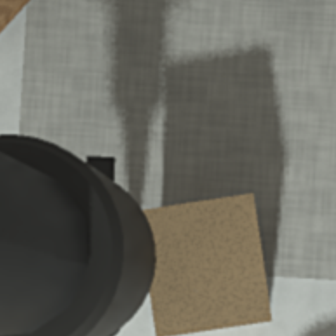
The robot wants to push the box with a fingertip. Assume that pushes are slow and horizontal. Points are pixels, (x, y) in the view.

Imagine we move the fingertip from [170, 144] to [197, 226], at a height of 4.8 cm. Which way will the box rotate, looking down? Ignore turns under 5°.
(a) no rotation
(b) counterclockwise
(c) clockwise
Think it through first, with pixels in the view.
In the view, it goes mostly down.
The center of mass is at [210, 267].
The push's line passes through the center of mass.
Pushing down, through the center of mass, slides it with almost no turn.
Answer: a
